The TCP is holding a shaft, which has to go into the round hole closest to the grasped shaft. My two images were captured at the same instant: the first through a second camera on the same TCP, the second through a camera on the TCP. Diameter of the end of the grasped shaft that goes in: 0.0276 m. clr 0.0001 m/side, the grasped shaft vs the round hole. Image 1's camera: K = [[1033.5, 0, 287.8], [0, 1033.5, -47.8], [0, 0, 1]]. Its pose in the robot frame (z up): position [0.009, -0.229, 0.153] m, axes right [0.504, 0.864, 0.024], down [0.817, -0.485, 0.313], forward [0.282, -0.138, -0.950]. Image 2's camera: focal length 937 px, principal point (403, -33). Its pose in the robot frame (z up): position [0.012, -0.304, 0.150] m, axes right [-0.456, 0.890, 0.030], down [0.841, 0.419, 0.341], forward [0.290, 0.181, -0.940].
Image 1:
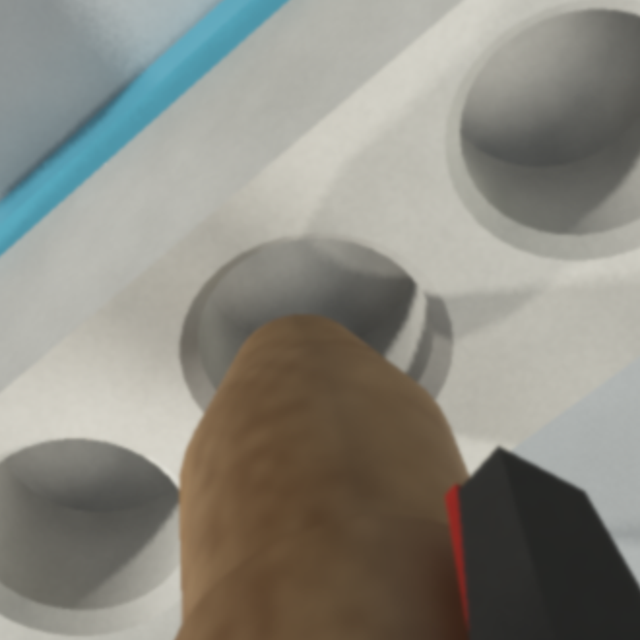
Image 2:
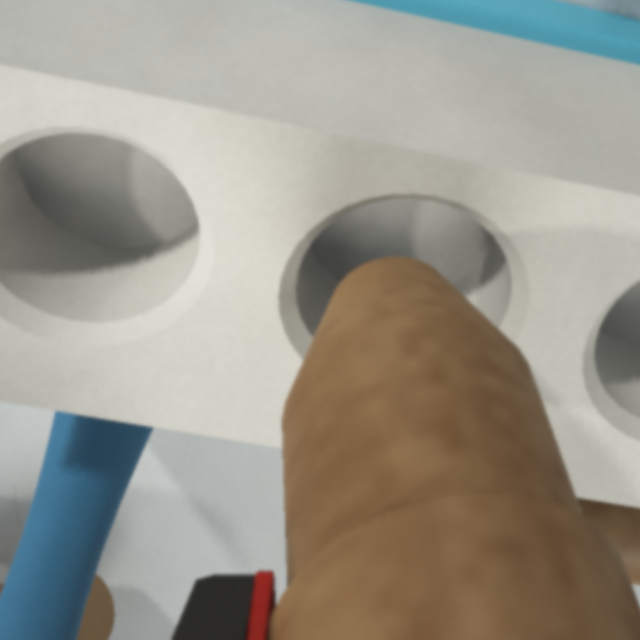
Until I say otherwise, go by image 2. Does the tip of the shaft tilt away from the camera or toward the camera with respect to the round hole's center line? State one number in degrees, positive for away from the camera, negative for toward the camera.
-2
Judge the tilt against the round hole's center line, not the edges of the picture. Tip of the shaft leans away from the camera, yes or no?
No
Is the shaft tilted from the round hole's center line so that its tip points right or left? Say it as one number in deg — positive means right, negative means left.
-7
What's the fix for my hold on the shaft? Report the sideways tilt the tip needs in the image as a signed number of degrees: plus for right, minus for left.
7°
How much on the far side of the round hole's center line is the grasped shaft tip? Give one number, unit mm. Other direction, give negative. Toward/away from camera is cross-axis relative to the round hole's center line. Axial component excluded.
-1.5
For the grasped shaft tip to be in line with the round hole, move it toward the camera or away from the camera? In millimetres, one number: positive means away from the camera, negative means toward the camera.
1.5
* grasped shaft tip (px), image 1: (298, 372)
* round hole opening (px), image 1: (316, 351)
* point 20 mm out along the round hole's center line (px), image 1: (327, 490)
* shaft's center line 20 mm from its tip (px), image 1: (325, 504)
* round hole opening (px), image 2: (404, 301)
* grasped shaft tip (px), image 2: (390, 306)
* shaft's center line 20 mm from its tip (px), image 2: (416, 441)
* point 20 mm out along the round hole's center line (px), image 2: (410, 428)
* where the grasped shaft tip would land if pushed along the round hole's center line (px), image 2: (390, 292)
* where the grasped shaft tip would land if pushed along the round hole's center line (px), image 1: (297, 357)
